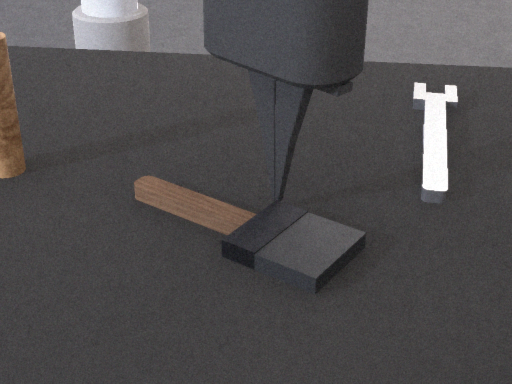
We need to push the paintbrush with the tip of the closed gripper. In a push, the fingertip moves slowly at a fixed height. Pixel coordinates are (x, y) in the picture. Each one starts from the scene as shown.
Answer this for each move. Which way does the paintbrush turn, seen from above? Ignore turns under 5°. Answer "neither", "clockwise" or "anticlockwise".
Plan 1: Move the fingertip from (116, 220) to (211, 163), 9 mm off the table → clockwise
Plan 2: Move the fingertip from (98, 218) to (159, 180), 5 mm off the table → clockwise
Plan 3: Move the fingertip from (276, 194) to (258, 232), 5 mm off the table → neither
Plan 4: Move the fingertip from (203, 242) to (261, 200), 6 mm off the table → clockwise
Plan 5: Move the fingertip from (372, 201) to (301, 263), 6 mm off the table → clockwise
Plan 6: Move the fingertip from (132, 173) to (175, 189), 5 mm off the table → neither
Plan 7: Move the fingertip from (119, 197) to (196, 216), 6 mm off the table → neither
